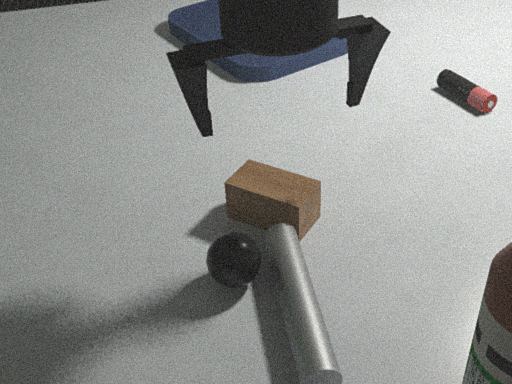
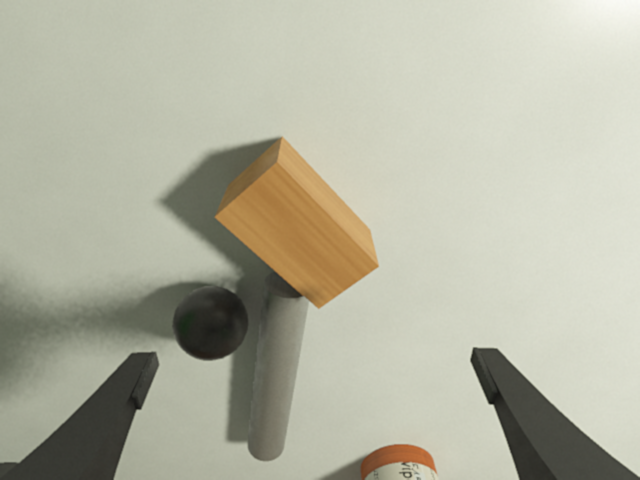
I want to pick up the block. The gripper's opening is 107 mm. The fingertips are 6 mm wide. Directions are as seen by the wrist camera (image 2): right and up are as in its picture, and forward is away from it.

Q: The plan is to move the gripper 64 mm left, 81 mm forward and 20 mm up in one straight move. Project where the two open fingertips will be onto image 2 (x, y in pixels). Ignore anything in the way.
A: (92, 278) and (296, 276)

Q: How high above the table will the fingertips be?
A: 18 mm

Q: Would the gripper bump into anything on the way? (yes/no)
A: yes
